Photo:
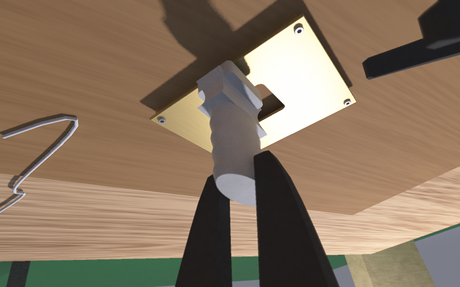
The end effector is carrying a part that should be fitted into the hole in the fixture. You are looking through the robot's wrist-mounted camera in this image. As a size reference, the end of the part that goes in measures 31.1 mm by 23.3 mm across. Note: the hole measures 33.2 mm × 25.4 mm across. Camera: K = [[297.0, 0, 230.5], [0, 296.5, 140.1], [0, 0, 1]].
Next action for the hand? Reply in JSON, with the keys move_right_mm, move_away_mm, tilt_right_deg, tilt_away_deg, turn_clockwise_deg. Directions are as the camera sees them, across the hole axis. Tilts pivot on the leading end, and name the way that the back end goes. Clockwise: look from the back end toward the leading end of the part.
{"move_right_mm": 14.6, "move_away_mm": 29.0, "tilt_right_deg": 1, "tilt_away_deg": 7, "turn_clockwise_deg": -1}
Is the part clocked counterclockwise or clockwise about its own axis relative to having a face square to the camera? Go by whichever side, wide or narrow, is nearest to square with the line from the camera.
Counterclockwise
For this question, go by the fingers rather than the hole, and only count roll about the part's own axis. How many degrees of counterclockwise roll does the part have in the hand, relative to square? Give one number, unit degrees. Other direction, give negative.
0
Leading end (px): [229, 86]
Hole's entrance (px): [258, 104]
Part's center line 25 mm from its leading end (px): [233, 117]
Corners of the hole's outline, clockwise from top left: [227, 102], [261, 81], [287, 107], [255, 124]
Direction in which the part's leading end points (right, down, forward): [-0.09, -0.75, 0.65]
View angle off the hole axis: 51 deg
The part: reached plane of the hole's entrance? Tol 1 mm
No
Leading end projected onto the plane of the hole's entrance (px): [228, 79]
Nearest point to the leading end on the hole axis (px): [260, 111]
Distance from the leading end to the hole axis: 32.4 mm
